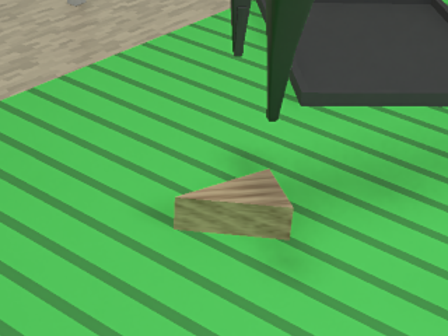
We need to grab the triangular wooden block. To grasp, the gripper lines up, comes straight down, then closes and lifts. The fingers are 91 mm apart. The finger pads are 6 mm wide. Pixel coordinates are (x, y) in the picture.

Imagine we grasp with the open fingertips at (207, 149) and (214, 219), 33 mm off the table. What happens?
A finger catches its edge, and pushes it aside.
